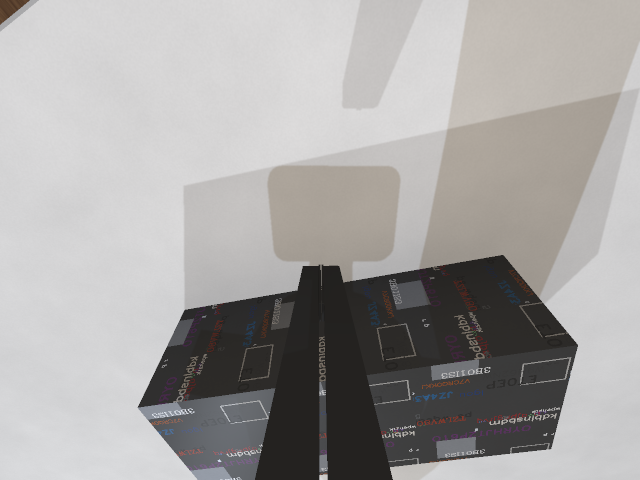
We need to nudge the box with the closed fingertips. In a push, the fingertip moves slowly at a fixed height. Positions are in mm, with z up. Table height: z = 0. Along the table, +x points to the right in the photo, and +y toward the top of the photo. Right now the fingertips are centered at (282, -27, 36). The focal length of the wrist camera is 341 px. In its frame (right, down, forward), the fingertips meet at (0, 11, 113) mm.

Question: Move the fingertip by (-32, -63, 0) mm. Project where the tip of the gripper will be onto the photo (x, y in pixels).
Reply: (245, 391)

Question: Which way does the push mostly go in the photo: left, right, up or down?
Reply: down

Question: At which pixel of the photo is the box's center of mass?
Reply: (351, 373)

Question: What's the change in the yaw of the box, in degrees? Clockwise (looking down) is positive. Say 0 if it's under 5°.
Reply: -18
